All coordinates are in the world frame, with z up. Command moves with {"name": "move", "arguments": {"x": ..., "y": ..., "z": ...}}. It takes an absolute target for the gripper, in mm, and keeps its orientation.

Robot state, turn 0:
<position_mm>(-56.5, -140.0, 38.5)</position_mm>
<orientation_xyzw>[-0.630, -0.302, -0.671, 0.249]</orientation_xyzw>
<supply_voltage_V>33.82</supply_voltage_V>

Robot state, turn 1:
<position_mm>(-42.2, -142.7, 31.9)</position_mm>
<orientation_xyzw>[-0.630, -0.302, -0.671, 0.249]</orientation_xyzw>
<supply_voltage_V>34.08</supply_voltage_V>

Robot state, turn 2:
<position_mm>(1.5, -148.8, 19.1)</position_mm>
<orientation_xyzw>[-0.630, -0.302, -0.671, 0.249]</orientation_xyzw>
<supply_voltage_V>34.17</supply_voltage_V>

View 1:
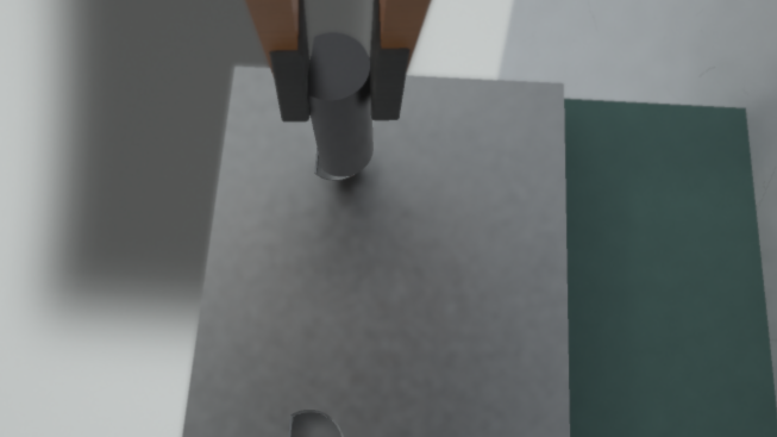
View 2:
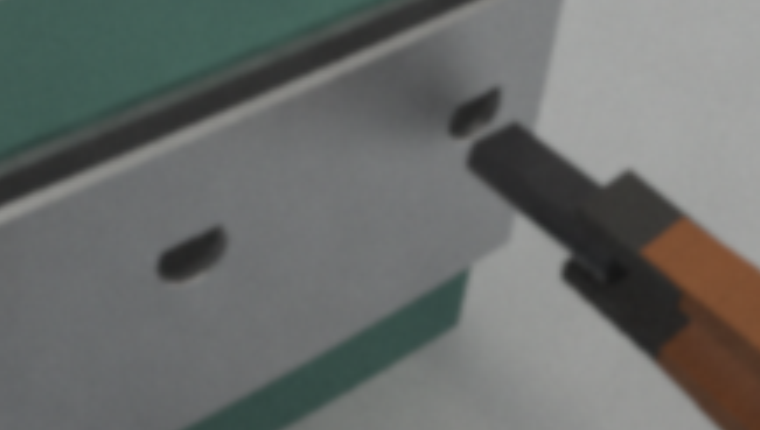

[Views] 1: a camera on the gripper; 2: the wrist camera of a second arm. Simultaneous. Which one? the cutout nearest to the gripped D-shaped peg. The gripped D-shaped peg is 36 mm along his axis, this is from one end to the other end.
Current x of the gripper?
1.5

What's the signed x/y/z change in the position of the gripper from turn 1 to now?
(43.7, -6.1, -12.8)

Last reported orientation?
[-0.630, -0.302, -0.671, 0.249]
